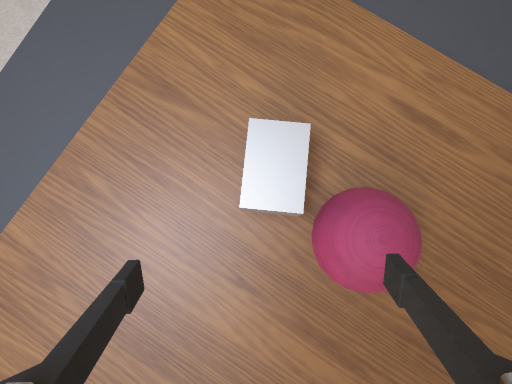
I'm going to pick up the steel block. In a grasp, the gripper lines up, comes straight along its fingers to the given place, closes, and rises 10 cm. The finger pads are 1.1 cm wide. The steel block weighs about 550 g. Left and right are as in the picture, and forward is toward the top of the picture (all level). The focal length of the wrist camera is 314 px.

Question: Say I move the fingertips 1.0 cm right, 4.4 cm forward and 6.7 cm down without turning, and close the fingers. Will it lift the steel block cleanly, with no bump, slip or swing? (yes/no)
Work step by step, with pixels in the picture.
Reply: Open fingertips: (204, 186) and (355, 181)
Their height above the table: 3.6 cm
Way in: clear.
Between the pads: nothing. They close 0.4 cm short of it.
Answer: no

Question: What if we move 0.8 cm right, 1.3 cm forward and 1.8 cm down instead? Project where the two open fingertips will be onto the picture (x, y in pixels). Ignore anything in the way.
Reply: (176, 240) and (385, 235)
